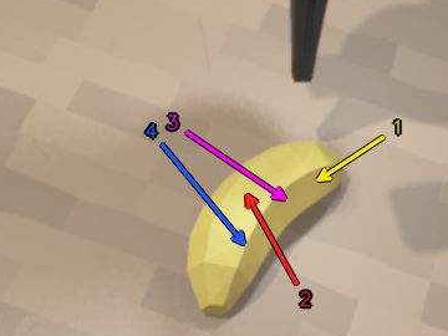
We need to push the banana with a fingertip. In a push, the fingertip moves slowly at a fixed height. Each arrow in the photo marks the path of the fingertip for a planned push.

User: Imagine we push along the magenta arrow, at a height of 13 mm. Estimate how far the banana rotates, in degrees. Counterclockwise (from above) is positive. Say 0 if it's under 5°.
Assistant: -31

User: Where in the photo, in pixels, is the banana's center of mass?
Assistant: [259, 210]

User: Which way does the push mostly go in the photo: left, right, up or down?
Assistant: right

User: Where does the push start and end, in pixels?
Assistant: From [187, 132] to [284, 198]
